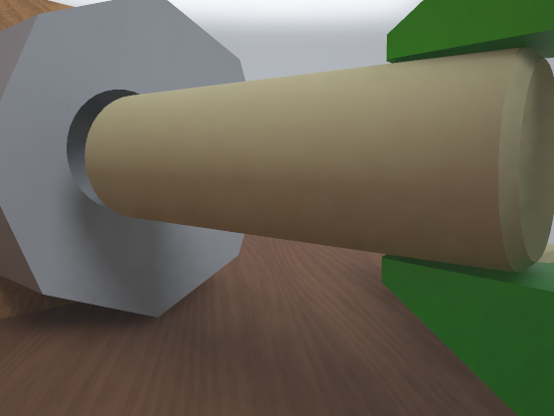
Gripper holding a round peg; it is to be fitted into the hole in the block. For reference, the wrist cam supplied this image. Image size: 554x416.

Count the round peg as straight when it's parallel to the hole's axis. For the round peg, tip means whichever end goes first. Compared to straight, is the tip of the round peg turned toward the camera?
Yes
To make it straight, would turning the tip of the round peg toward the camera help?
No
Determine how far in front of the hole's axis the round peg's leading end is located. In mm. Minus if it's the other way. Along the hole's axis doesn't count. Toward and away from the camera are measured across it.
4.8
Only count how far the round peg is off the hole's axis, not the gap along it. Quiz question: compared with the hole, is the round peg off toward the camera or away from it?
Toward it
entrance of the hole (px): [124, 150]
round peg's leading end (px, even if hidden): [136, 156]
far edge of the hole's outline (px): [173, 150]
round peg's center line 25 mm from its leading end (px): [206, 157]
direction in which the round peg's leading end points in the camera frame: [-0.77, -0.04, 0.63]
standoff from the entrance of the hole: 13.2 mm
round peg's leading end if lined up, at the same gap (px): [153, 149]
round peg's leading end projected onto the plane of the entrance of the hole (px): [108, 156]
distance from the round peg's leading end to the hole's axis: 5.2 mm
